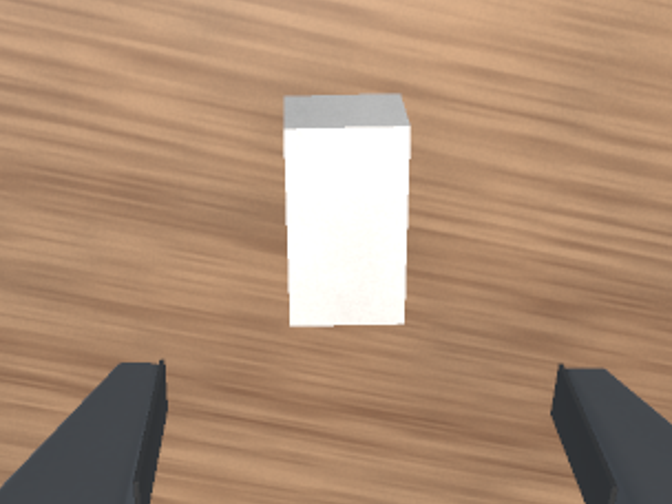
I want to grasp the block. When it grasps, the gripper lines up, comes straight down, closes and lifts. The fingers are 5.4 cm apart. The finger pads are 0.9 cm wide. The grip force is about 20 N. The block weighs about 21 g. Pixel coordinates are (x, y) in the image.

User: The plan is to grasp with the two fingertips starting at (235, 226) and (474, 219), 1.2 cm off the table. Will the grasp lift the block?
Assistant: Yes
